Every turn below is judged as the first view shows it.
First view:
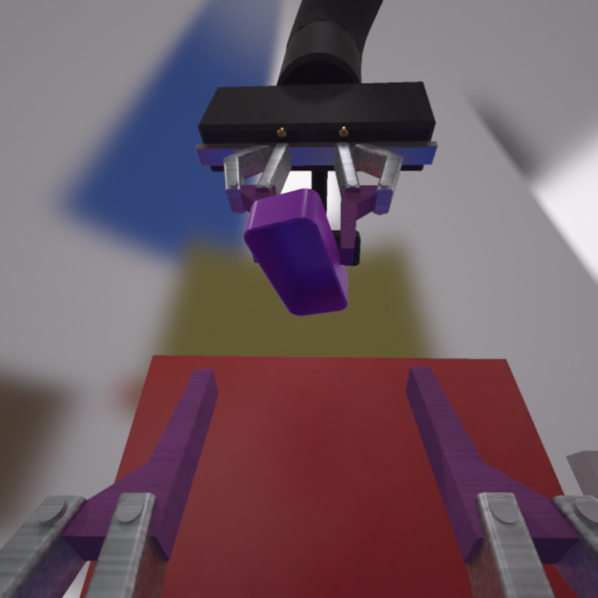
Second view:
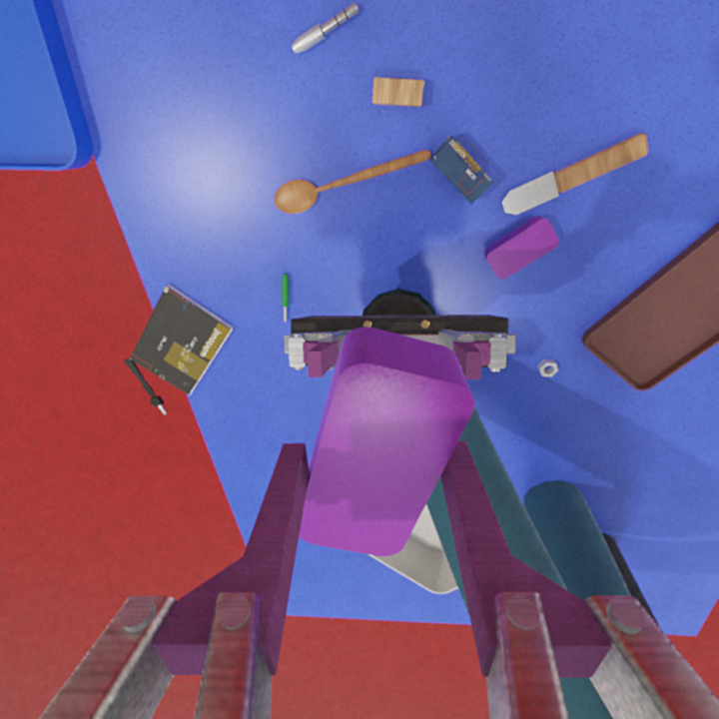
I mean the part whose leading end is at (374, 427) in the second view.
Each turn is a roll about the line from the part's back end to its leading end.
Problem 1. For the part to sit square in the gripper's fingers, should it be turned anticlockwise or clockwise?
Clockwise
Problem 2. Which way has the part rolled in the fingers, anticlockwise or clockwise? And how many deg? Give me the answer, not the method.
Anticlockwise, 17 degrees
